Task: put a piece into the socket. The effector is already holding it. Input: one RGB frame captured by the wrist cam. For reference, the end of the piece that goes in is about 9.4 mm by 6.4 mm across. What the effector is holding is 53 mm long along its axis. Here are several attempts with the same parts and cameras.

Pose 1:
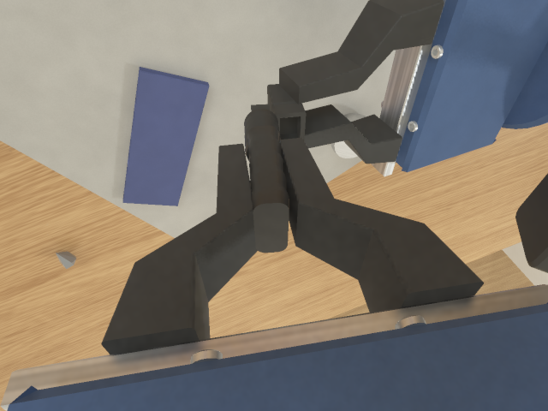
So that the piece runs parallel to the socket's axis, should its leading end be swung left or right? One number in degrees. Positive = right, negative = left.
-3

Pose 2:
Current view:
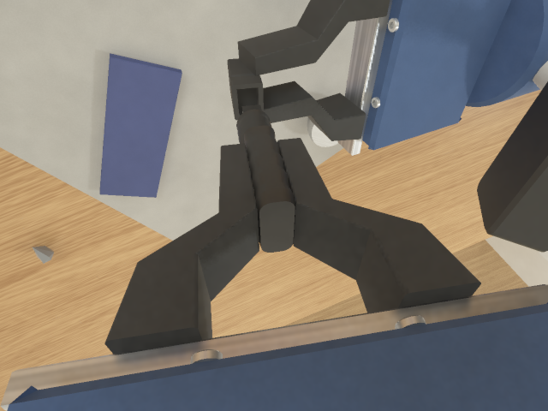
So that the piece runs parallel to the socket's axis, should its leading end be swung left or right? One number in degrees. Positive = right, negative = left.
0

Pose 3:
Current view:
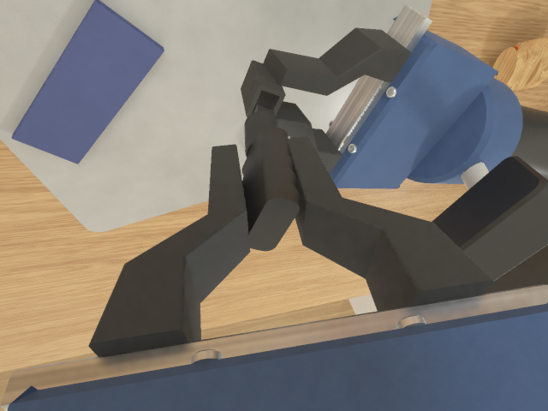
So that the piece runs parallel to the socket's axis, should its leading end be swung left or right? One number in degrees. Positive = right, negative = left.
-4

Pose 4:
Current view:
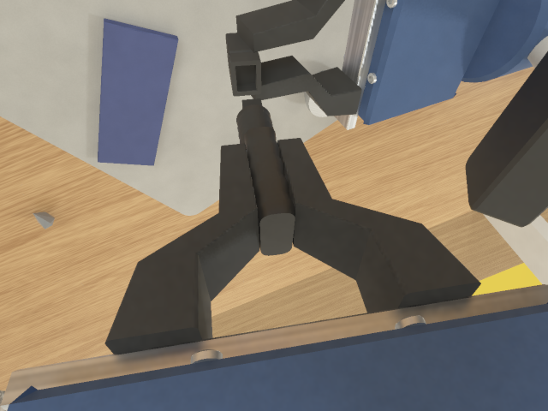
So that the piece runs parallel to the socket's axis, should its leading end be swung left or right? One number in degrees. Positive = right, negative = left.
0

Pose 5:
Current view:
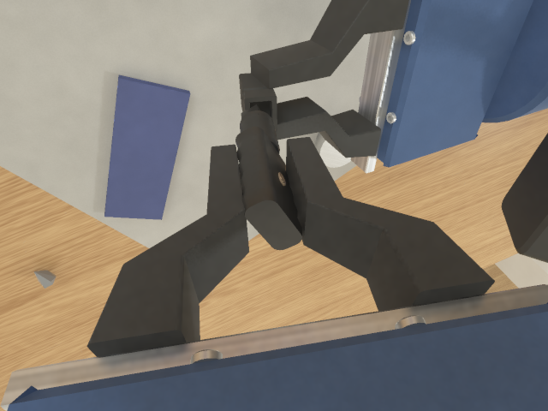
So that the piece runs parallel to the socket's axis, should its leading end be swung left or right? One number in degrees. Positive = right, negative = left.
-2

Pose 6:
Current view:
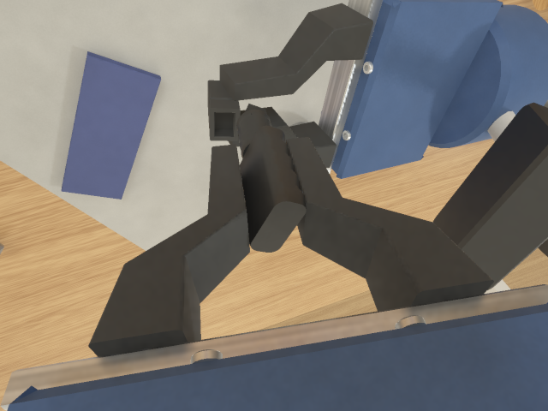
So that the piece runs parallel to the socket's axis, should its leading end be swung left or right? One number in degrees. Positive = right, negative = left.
0

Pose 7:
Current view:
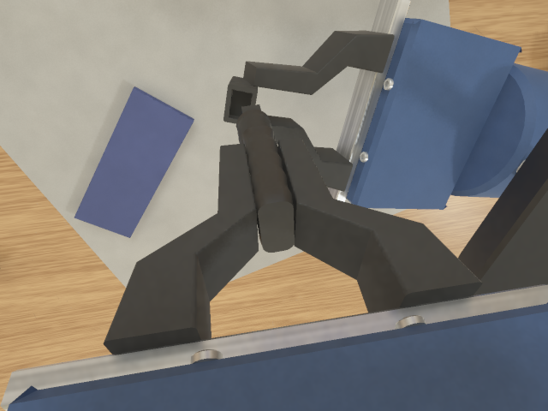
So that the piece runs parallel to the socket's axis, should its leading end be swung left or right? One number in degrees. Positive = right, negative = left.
7

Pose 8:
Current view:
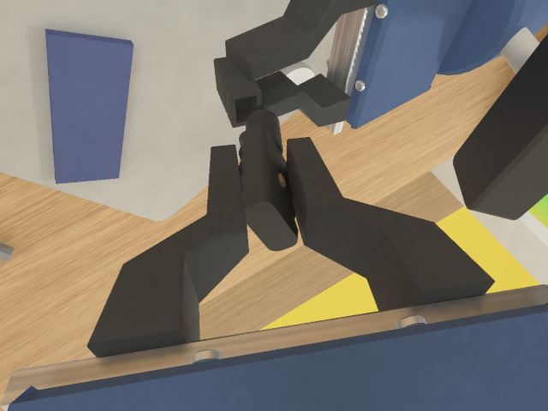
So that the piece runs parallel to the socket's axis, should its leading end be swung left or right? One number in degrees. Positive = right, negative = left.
-12
